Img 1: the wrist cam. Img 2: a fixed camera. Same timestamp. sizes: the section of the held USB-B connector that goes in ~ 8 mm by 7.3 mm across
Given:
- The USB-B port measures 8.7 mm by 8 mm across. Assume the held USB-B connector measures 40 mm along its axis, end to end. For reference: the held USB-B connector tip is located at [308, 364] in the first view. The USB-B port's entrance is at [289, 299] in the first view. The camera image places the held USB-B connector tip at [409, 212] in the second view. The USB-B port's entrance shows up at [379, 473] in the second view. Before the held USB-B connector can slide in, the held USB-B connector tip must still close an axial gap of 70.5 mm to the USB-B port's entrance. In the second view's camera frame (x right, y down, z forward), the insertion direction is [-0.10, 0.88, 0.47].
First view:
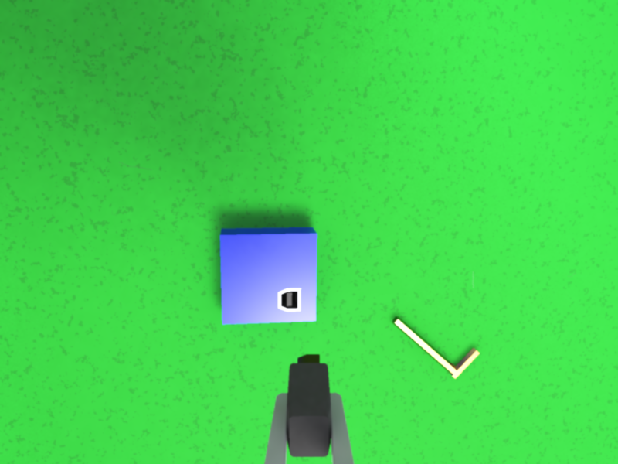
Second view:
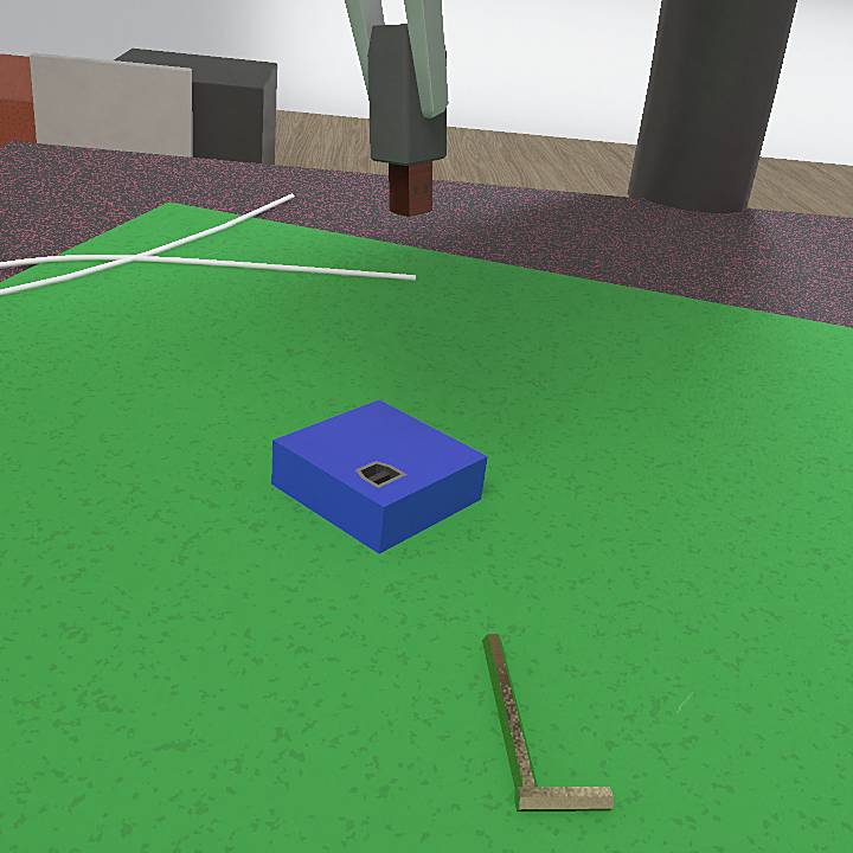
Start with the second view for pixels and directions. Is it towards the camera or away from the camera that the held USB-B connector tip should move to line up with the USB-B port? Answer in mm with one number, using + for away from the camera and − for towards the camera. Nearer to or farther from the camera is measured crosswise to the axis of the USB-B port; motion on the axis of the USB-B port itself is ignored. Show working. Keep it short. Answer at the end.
The second view: tip at [409, 212], USB-B port at [379, 473]
The first view: tip at [308, 364], USB-B port at [289, 299]
Let g be the gap along the axis, d the offset away from the second view's camera, and s the offset to the right in the second view
s ≈ 1.2 mm
In the second view it looks 60.9 mm out along the axis: 0.86 g + 0.51 d = 60.9
In the first view it looks 22.5 mm out along the axis: 0.34 g - 0.83 d - 0.44 s = 22.5
Solving: g = 70.2 mm, d = 1.0 mm
Answer: -1.0
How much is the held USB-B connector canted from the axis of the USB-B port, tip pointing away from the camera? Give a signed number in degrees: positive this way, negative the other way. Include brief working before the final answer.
If it were straight, the held USB-B connector would be seen about 74° from end-on
It's seen about 78° from end-on
Its back end leans 78 - 74 = 4° away from the camera, so its tip points towards the camera
Answer: -4
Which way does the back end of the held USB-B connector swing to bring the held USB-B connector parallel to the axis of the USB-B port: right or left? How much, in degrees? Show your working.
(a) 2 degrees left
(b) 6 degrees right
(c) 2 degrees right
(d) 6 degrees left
Tip at [409, 212]
30 mm back along its center line: [407, 75]
If it were straight, that would be at [422, 76]
The difference has a component of 14.9 px left
At about 4.59 px/mm, that's 14.9 / 4.59 = 3.2 mm
Its back end leans asin(3.2 / 30) = 6° that way, so its tip points right
Answer: b
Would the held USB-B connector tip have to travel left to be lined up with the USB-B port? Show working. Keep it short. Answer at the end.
Tip at [409, 212], USB-B port at [379, 473]
Gap along the axis ≈ 70.5 mm
Pushed straight in, it lands at [383, 472]
Its miss has a component of 4.5 px right
Scale that way ≈ 3.77 px/mm
Offset = 4.5 / 3.77 = 1.2 mm
Answer: yes
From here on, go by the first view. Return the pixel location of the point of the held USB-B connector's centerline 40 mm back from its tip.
[309, 436]
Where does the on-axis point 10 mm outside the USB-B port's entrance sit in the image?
[291, 307]
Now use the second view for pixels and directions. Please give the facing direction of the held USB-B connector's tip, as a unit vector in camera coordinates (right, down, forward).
[0.00, 0.91, 0.42]
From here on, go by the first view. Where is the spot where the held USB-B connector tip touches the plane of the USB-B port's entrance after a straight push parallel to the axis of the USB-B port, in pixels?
[290, 296]
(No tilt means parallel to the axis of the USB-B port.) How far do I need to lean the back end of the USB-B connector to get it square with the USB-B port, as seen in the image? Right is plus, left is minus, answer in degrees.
7°
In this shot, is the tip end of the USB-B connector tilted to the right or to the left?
It's tilted to the right.
